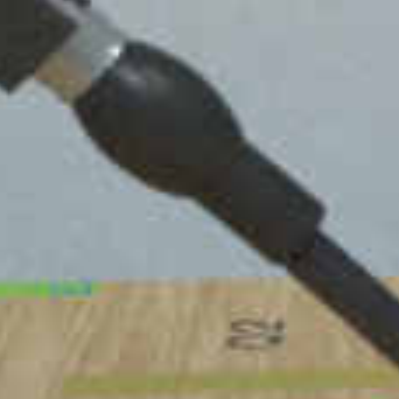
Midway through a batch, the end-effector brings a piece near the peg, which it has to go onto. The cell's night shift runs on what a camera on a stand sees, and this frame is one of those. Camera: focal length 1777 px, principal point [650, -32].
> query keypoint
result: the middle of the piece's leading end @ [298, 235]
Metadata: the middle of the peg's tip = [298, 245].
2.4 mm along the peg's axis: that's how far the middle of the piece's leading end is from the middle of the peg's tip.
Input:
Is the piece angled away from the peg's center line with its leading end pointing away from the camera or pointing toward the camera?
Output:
Away
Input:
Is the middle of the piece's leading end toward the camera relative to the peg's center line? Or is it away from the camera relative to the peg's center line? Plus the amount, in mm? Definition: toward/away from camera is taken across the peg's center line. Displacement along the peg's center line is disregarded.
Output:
Can't tell exactly from this view: somewhere between 12.0 mm toward and 3.0 mm away. A closer look or another angle would help.
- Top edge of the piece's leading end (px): [324, 204]
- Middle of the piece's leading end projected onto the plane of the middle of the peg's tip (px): [306, 241]
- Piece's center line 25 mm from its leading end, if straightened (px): [217, 163]
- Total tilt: 5°
